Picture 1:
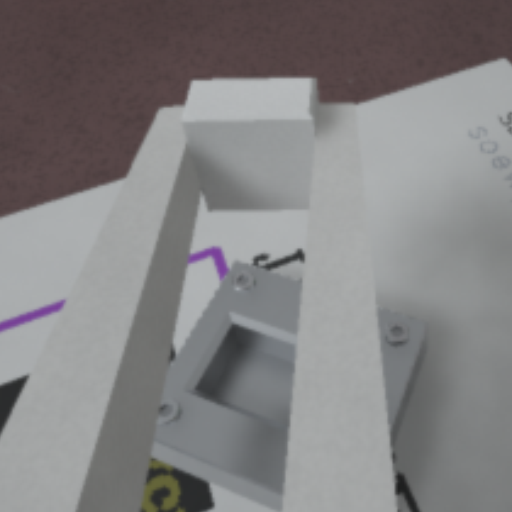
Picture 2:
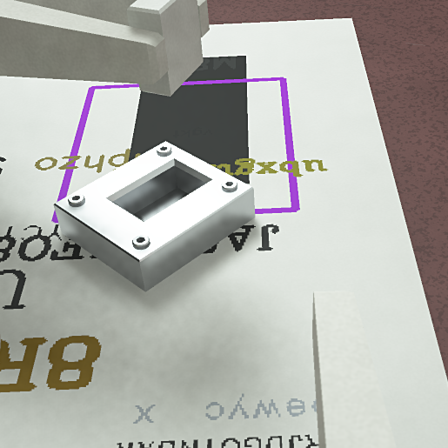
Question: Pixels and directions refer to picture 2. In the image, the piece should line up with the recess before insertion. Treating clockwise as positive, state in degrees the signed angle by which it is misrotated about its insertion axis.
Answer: -21.1°
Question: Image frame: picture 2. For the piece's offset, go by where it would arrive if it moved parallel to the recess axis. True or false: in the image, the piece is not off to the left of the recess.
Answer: True
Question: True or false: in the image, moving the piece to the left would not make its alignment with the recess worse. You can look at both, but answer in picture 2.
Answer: True
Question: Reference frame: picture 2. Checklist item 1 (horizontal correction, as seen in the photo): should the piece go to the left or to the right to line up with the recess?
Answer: Left
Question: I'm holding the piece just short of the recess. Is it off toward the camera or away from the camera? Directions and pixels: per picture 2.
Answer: It's off toward the camera.
